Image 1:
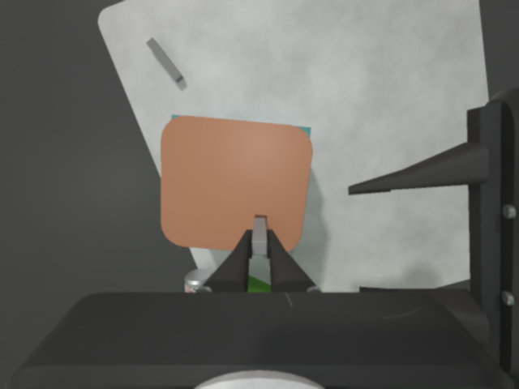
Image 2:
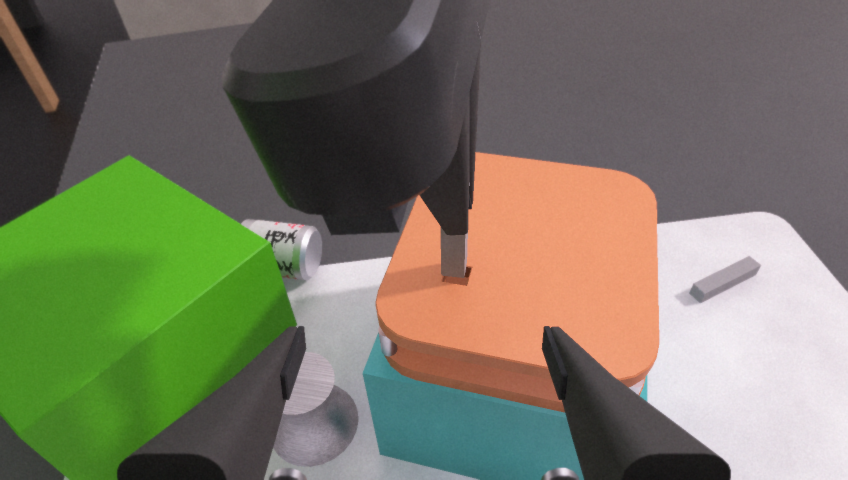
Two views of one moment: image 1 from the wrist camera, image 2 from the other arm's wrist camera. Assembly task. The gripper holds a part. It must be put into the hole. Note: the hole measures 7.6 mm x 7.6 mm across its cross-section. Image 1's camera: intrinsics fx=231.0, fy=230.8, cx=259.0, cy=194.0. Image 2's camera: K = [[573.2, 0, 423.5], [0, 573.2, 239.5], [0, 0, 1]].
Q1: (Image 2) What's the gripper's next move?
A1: Turn the part 5.0 degrees clockwise, as seen from its rear end. Shift the part 0.8 mm right and 0.8 mm towards the camera. Then slide it straight in.
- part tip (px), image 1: [259, 223]
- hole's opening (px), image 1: [260, 221]
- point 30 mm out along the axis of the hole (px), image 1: [260, 240]
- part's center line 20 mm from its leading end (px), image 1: [259, 235]
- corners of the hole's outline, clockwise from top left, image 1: [255, 214], [267, 215], [265, 227], [254, 226]
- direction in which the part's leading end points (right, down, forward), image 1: [0.00, -0.21, 0.98]
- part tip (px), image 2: [454, 269]
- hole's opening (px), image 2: [456, 273]
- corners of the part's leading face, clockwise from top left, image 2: [444, 259], [467, 261], [464, 278], [441, 276]
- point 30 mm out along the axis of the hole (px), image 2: [457, 201]
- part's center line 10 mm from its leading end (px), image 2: [454, 246]
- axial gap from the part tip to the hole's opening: 1.4 mm
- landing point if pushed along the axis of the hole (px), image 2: [454, 272]
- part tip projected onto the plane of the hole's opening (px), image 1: [259, 222]
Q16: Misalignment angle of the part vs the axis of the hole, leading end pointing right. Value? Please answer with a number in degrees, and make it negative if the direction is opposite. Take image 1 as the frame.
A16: -0.1
